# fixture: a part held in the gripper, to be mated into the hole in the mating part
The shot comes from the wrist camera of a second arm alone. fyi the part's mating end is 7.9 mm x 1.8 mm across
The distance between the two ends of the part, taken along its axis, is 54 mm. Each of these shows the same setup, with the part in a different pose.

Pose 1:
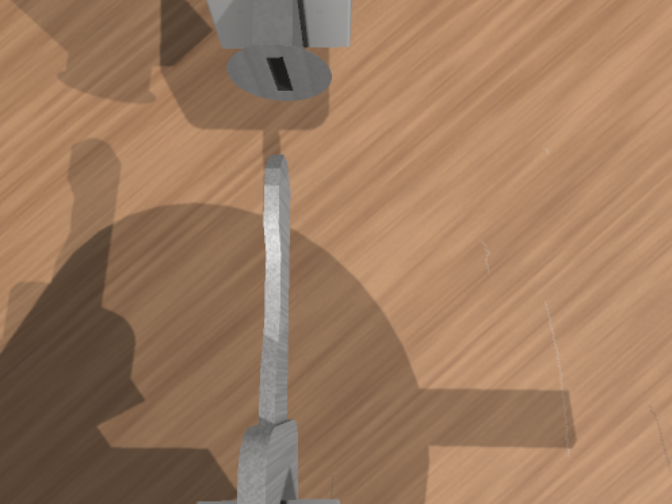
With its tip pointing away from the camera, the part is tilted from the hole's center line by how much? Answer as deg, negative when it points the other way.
0.0
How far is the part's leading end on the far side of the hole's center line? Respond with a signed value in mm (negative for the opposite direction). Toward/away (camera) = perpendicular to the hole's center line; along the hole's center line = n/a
0.0
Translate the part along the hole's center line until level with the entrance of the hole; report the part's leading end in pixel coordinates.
[280, 74]
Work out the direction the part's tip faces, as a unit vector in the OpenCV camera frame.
[-0.02, -0.98, 0.18]

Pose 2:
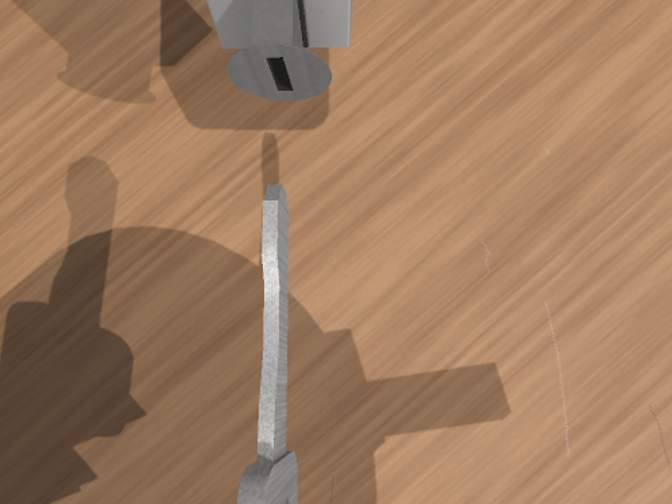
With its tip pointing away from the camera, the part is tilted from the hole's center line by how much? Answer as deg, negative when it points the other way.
-0.1
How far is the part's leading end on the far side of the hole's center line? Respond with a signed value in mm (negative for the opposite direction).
+0.1
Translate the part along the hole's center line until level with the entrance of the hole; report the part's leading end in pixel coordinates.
[279, 75]
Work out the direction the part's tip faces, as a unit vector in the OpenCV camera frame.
[-0.02, -0.98, 0.18]

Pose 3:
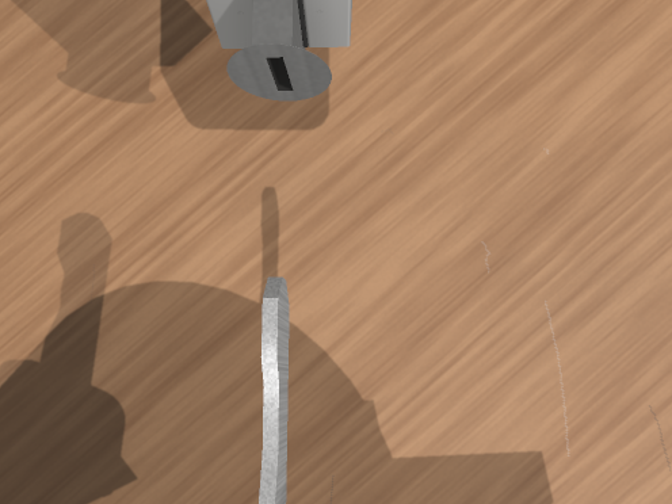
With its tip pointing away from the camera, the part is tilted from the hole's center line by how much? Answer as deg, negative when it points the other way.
+0.1
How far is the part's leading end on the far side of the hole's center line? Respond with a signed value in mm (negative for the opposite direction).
+0.1
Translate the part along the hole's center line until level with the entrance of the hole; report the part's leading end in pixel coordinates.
[281, 75]
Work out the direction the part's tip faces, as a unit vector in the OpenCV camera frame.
[-0.02, -0.98, 0.18]

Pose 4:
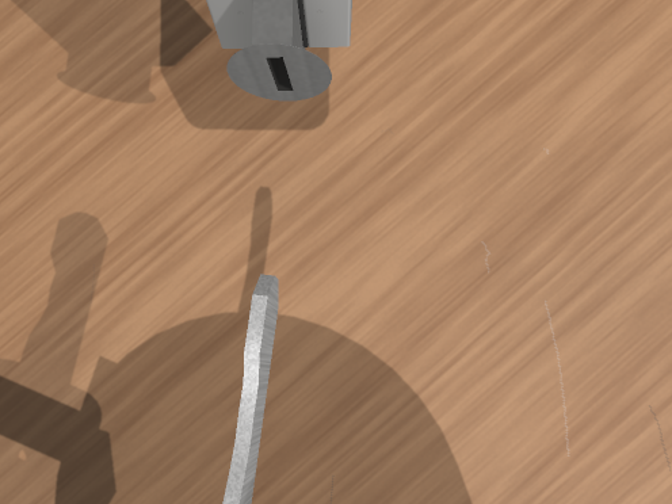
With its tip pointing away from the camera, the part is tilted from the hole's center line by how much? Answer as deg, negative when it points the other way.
-1.7
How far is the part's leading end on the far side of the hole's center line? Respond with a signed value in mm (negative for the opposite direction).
+1.0
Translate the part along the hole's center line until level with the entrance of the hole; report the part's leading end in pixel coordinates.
[273, 78]
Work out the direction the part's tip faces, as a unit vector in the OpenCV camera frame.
[0.10, -0.98, 0.17]

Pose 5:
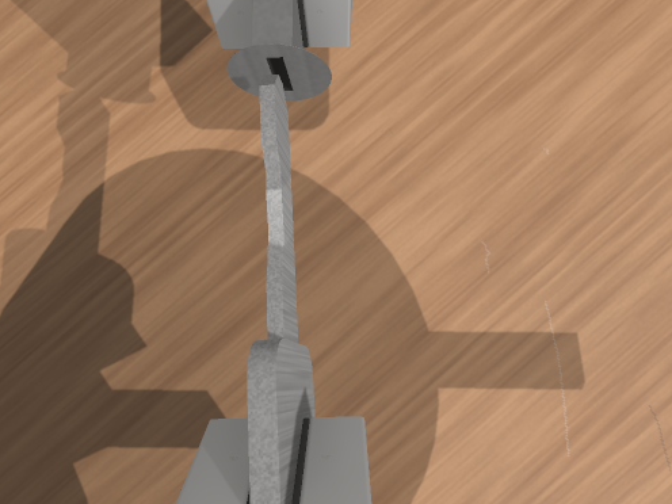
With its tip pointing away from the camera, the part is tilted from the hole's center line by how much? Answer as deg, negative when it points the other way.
+1.0
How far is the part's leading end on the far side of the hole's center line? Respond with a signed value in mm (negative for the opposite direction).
-3.4
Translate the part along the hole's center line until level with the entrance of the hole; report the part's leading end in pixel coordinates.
[274, 60]
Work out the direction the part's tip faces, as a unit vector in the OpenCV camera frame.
[-0.07, -0.98, 0.19]

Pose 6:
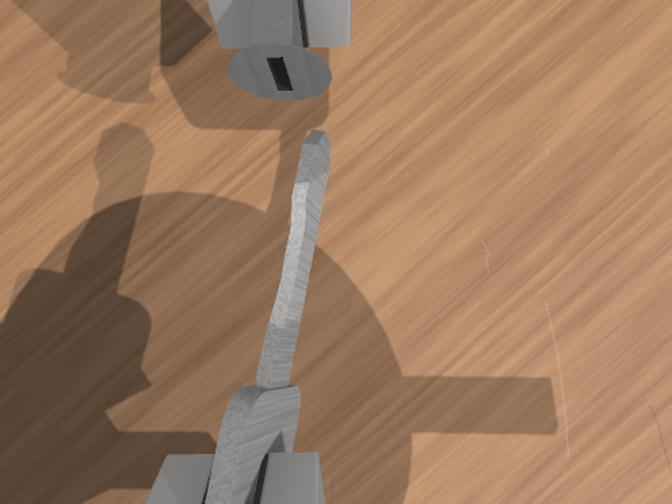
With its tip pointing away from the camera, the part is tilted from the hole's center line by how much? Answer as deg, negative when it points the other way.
-5.2
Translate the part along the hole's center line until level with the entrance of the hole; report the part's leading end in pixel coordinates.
[321, 77]
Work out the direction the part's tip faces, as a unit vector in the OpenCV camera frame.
[0.17, -0.98, 0.12]

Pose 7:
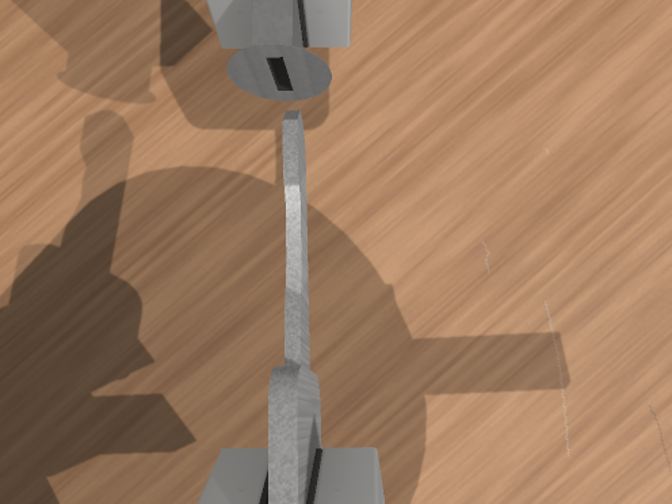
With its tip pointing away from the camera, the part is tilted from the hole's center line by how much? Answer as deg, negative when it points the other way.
+4.0
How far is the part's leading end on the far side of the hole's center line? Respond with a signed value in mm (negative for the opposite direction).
-0.5
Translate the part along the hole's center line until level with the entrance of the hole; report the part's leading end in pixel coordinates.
[294, 74]
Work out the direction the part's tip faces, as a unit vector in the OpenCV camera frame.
[-0.05, -0.97, 0.25]

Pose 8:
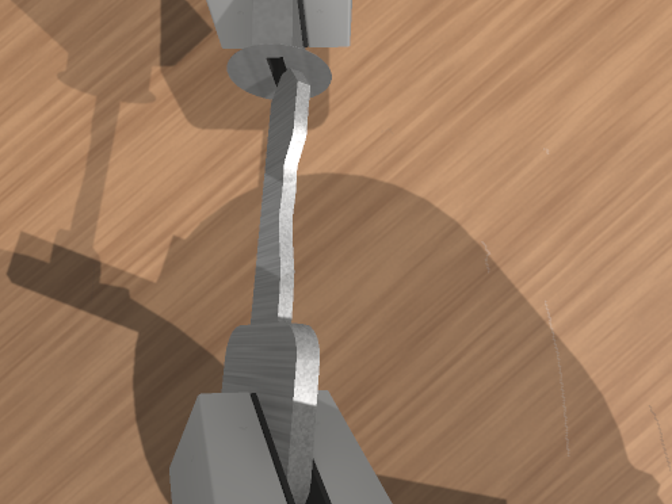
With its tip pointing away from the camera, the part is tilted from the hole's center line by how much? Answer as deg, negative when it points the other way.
-1.9
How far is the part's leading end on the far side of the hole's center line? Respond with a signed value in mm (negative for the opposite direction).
-1.0
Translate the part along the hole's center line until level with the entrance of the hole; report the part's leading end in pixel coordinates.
[292, 71]
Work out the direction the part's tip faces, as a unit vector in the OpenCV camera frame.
[0.05, -0.99, 0.16]
